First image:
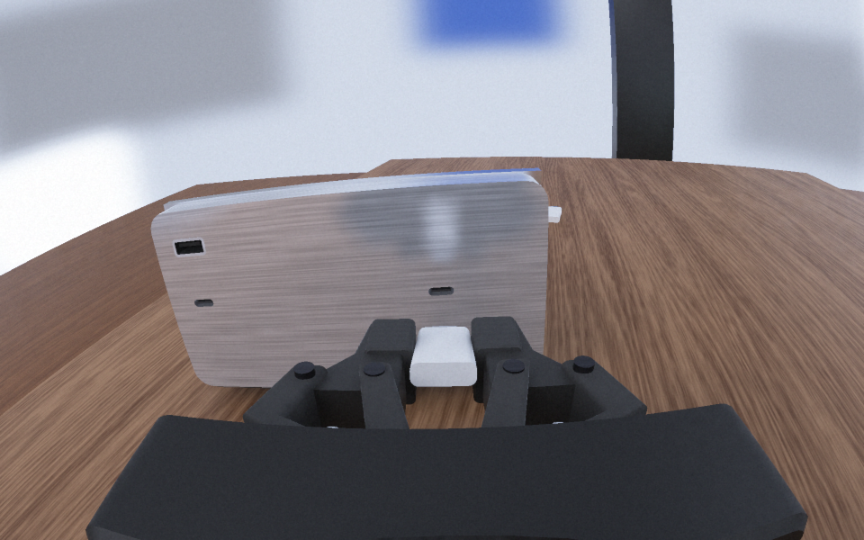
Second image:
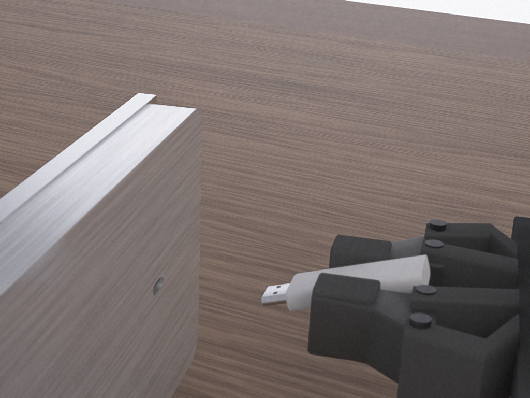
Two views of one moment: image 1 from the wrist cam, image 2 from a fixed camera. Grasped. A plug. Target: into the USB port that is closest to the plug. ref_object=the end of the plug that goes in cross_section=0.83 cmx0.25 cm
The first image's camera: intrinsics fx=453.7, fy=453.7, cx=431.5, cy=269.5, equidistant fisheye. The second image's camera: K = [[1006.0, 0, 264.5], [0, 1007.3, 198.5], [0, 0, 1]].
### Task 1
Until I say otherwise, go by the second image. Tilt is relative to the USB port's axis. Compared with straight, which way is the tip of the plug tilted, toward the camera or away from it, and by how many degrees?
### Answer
Away from the camera, 8°
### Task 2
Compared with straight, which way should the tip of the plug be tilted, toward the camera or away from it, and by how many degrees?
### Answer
Toward the camera, 8°
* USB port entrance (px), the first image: (441, 291)
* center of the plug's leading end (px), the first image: (444, 329)
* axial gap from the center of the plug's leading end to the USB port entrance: 27.2 mm
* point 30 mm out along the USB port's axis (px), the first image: (441, 336)
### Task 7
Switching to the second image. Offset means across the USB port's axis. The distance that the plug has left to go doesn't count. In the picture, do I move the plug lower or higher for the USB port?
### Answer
Move it lower in the picture.
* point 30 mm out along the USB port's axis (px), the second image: (275, 301)
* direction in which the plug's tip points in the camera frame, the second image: [-0.94, 0.16, 0.29]
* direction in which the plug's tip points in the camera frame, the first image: [0.03, -0.10, 0.99]
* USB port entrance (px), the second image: (158, 284)
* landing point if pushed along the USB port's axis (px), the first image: (443, 289)
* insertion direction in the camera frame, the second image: [-0.97, -0.12, 0.19]
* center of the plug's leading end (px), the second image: (265, 296)
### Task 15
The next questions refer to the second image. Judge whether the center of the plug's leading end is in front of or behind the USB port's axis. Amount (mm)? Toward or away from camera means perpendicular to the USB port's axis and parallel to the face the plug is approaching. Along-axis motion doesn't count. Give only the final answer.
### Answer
behind, 0.4 mm
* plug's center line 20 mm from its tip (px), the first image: (443, 348)
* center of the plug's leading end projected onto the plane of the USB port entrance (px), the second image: (159, 281)
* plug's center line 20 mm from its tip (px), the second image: (344, 285)
